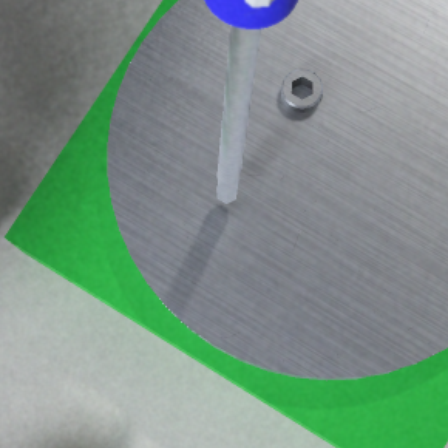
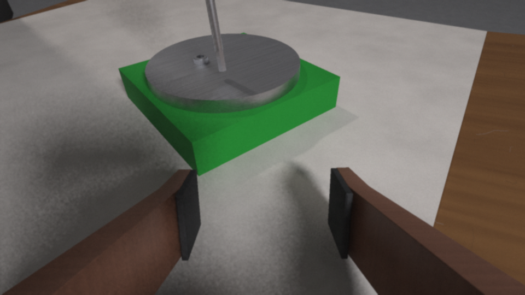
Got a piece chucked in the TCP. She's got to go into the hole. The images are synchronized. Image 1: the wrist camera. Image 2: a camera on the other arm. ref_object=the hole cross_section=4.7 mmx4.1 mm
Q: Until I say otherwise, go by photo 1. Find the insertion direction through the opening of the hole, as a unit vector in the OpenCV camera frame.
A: [0.02, 0.26, 0.96]

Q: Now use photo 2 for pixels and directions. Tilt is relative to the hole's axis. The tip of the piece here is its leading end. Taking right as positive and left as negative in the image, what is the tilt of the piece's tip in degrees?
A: 4°

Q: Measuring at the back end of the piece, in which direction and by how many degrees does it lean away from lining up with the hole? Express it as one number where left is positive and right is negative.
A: +4°

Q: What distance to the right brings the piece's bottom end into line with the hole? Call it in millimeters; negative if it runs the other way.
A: -11

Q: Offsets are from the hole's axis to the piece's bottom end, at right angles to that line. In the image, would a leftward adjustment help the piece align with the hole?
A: Yes

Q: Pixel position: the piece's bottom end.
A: [222, 70]

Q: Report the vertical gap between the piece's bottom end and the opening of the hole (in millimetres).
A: 1

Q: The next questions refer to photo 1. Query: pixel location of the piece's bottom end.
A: [226, 194]

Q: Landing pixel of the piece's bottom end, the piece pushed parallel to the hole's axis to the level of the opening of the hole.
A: [226, 195]

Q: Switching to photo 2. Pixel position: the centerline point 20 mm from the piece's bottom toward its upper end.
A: [215, 28]

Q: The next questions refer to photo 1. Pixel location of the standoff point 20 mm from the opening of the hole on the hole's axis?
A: [305, 53]

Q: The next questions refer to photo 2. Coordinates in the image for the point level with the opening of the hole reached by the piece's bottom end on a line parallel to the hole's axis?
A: [222, 73]

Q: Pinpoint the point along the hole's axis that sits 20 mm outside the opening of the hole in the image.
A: [194, 19]

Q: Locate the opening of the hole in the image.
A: [200, 56]

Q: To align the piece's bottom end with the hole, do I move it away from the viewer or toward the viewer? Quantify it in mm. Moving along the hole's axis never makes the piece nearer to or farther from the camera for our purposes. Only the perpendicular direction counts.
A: 23 mm away

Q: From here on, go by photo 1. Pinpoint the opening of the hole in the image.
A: [302, 87]

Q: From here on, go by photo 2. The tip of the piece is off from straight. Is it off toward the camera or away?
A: toward

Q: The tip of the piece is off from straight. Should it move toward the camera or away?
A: away
